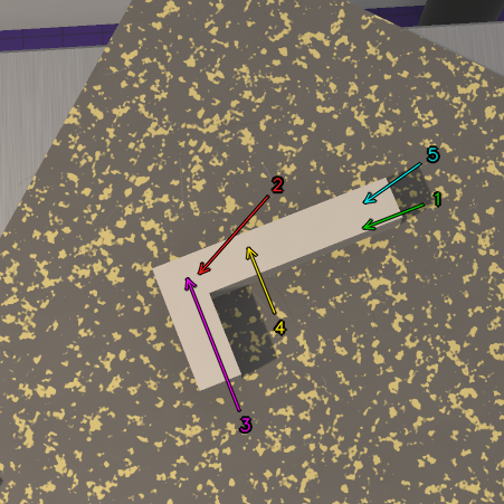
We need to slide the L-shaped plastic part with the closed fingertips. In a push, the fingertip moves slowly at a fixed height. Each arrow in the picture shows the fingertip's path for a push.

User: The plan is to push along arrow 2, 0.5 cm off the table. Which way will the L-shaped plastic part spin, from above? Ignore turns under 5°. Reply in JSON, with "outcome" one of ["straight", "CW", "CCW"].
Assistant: {"outcome": "CCW"}
